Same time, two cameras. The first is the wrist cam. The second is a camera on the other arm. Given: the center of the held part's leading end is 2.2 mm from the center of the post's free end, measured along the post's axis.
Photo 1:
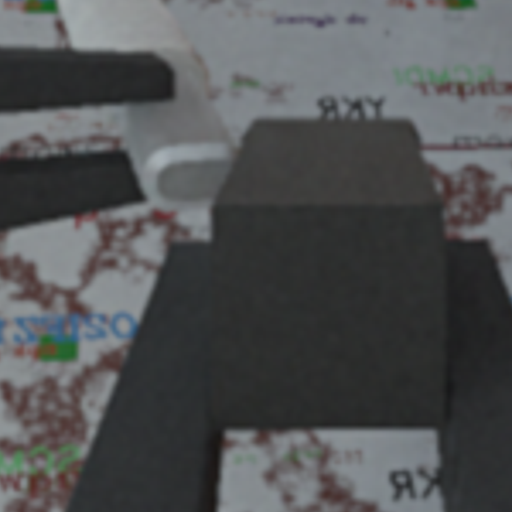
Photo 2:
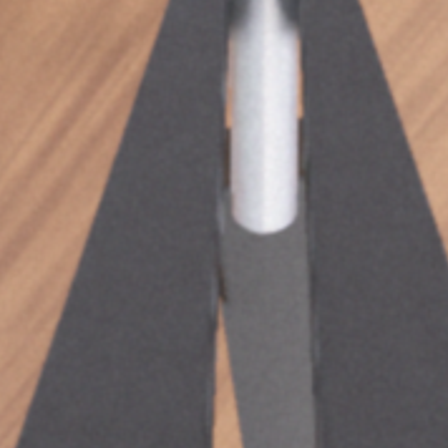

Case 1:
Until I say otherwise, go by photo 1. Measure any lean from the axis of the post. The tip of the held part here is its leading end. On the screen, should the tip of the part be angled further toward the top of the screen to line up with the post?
Yes

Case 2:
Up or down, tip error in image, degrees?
Down 7°

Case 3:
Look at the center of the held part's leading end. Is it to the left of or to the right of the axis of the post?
right

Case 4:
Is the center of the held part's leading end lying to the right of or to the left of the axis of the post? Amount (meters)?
right, 0.0128 m

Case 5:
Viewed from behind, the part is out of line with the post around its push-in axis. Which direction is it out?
Clockwise

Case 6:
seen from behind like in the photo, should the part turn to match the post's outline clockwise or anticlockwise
anticlockwise

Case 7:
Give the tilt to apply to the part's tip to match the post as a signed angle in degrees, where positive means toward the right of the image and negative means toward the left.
-11°

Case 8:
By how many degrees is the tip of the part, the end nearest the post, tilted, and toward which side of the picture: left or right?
11° to the right

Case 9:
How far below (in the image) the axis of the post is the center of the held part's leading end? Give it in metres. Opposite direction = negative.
-0.0001

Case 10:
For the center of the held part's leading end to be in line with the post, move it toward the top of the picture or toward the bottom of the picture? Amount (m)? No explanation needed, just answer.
down, 0.0001 m

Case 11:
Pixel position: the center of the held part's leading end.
(332, 178)

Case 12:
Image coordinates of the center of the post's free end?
(198, 180)

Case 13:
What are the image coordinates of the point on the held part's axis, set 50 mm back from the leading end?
(329, 259)

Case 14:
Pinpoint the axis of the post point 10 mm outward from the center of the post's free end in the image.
(211, 205)

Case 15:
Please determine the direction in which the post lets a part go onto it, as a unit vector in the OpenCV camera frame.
[-0.19, -0.19, 0.96]

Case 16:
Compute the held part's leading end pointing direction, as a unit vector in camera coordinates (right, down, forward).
[0.00, -0.07, 1.00]

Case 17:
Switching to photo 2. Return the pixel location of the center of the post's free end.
(264, 206)

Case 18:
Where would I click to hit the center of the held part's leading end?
(261, 150)

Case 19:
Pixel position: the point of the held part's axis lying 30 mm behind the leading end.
(294, 381)

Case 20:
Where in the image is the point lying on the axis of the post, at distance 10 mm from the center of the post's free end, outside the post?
(264, 281)

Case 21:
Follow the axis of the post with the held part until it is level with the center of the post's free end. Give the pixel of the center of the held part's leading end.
(261, 134)

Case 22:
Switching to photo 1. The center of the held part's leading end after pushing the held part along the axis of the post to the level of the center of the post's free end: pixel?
(327, 173)
